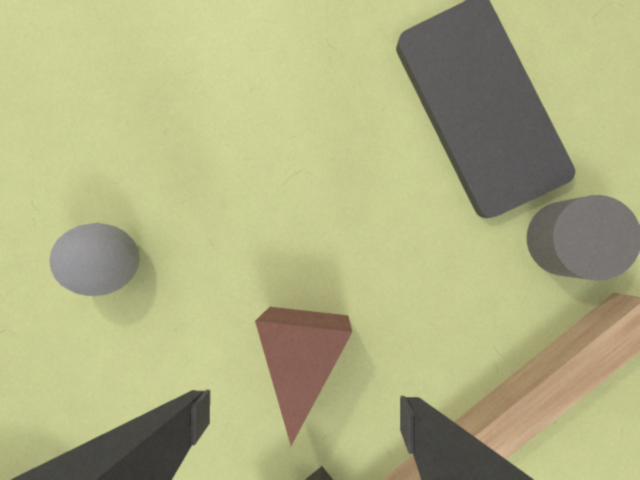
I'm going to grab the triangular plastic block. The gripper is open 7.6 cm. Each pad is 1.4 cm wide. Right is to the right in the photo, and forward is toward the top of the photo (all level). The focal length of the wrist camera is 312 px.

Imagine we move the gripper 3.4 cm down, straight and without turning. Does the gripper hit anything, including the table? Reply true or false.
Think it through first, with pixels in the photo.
Path of the gripper's tip: (304, 409) to (310, 374)
Height above the table: 9.2 cm to 5.8 cm
Nothing is in the way.
Answer: false

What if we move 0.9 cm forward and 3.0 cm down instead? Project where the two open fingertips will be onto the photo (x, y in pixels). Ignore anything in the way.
(233, 357) and (386, 361)

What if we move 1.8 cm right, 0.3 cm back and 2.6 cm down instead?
(267, 384) and (425, 389)

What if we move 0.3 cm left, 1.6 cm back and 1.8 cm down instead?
(218, 422) and (384, 428)

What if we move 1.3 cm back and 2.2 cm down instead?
(227, 411) and (388, 417)

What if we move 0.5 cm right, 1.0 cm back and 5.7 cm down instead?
(257, 374) and (387, 378)
